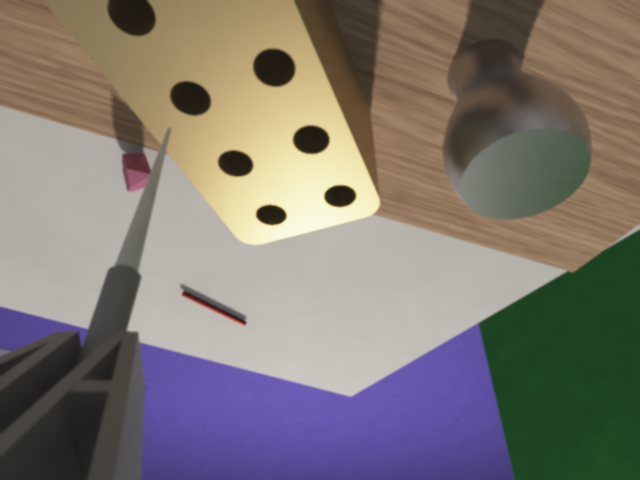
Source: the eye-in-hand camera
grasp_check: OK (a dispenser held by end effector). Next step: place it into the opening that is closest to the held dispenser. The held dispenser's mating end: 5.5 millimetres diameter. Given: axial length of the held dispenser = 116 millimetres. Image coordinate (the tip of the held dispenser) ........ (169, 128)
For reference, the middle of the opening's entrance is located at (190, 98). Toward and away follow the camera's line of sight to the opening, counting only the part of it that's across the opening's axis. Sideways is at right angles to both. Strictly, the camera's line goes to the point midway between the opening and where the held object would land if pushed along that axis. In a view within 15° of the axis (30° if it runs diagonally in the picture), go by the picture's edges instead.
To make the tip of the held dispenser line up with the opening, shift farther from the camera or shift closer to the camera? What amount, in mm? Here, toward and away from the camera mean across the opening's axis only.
0.2 mm farther

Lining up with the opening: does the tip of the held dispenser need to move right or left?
Right

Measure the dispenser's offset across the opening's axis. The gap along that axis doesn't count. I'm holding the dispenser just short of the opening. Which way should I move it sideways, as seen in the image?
Right.
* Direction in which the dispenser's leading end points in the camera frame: [0.00, -0.77, 0.64]
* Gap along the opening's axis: 17.3 mm
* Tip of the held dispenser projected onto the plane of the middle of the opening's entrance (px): (179, 94)
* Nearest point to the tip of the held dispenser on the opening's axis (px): (181, 133)
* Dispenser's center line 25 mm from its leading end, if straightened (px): (151, 187)
